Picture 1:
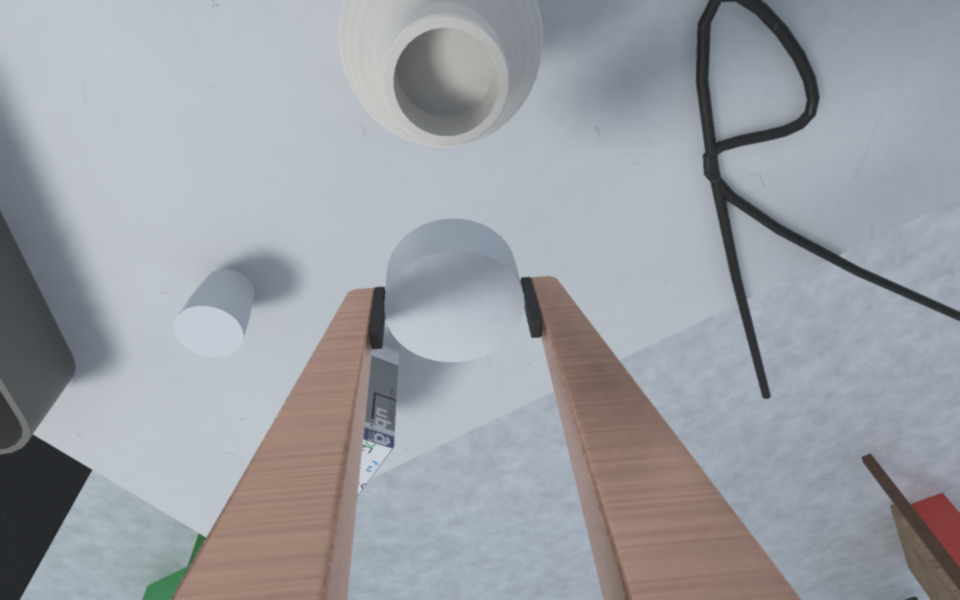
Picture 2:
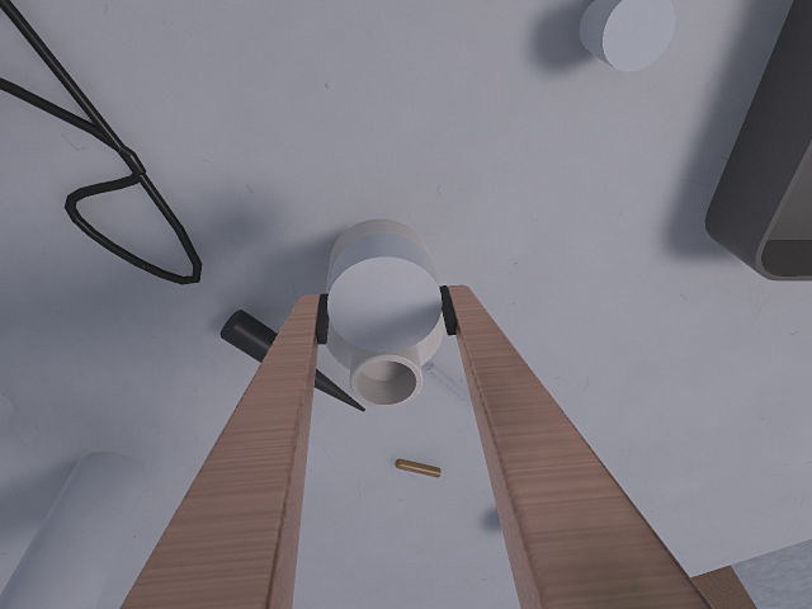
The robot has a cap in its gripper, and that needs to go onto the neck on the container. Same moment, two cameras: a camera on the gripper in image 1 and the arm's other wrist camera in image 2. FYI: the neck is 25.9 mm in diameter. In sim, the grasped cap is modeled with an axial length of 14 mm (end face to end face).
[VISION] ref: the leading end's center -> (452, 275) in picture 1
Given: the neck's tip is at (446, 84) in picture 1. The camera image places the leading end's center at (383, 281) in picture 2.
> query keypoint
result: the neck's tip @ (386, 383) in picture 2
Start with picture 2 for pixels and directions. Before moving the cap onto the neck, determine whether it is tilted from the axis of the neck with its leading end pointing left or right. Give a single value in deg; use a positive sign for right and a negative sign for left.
+0.5

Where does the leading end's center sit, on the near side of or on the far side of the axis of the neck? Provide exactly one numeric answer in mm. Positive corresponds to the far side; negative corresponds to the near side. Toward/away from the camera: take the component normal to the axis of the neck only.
-44.0

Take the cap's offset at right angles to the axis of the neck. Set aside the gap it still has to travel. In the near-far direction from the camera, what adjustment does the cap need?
Move it farther from the camera.
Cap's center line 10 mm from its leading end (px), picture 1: (454, 299)
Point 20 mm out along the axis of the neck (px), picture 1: (450, 117)
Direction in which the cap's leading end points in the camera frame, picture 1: [-0.09, -0.59, 0.80]
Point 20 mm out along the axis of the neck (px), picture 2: (388, 427)
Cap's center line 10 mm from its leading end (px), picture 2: (384, 299)
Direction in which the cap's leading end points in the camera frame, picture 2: [-0.06, -0.55, 0.83]
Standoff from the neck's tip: 2.5 mm
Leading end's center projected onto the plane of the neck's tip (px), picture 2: (383, 276)
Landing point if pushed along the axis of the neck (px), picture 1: (451, 269)
